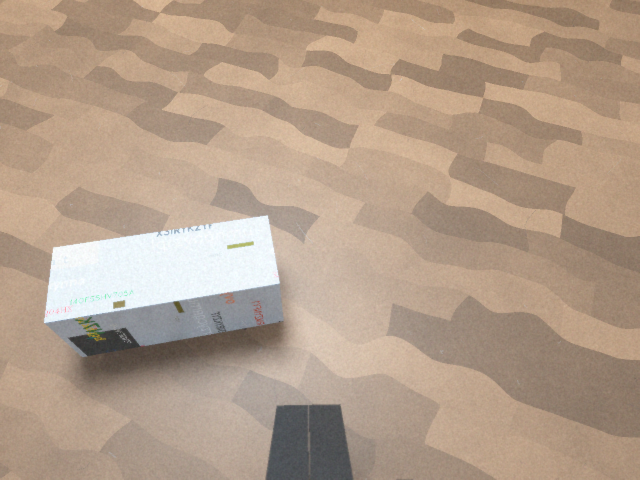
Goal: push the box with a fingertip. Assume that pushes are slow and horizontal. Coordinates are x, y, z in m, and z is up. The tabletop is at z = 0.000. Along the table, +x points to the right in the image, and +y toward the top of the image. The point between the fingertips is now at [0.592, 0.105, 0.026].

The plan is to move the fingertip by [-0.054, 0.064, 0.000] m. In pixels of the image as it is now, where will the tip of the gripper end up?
[166, 257]

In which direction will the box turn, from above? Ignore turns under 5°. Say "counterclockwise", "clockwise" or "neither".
counterclockwise

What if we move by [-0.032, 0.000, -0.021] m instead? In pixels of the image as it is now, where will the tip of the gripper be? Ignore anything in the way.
[214, 453]

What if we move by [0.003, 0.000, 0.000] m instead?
[320, 440]
